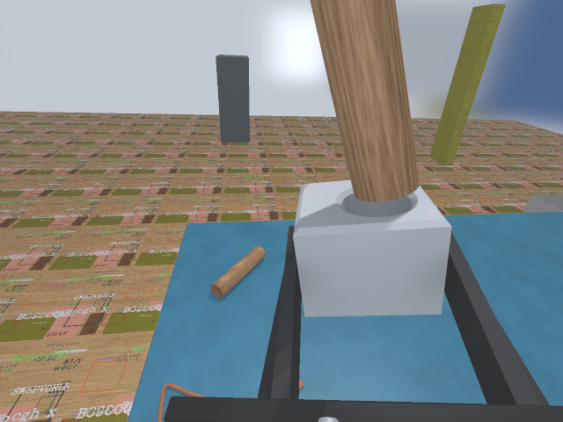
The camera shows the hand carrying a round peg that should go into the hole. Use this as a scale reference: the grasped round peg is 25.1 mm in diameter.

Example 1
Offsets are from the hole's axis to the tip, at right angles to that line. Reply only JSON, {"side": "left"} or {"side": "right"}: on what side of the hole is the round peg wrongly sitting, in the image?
{"side": "right"}
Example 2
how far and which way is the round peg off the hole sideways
3.8 mm right
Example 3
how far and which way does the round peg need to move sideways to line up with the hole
3.8 mm left
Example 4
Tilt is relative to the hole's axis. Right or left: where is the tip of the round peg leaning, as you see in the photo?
right
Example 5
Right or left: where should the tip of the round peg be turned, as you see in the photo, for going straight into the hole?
left
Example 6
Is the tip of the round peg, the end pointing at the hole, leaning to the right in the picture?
Yes
